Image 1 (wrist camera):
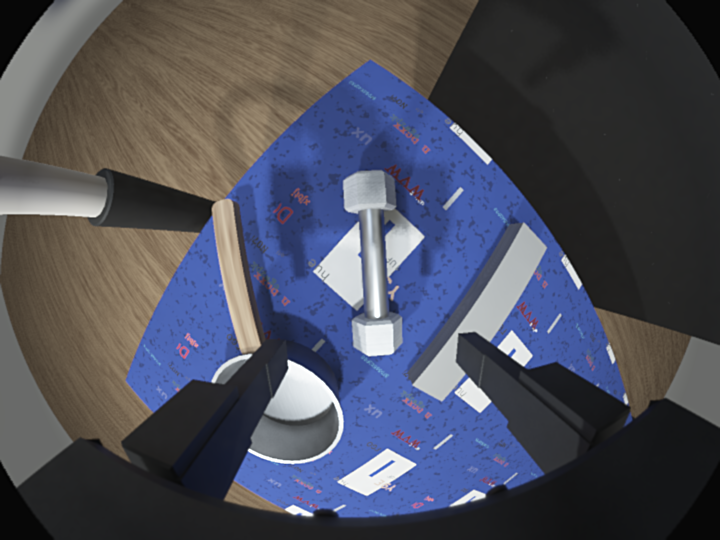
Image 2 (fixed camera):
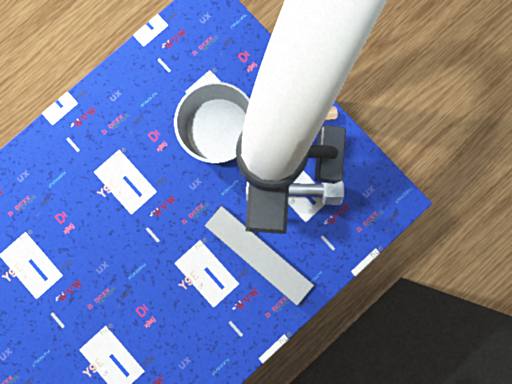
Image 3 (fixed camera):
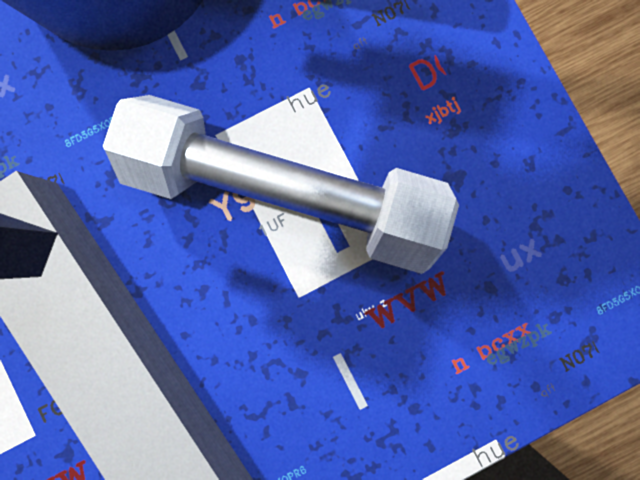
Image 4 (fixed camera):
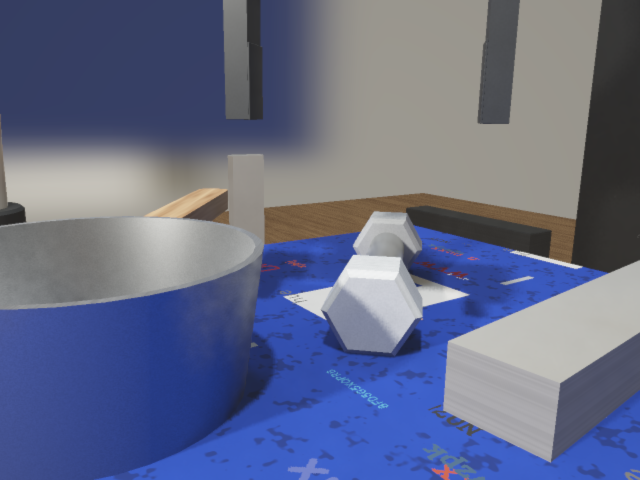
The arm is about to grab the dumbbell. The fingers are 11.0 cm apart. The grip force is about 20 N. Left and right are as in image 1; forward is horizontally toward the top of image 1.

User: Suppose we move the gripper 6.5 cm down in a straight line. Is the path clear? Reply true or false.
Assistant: true
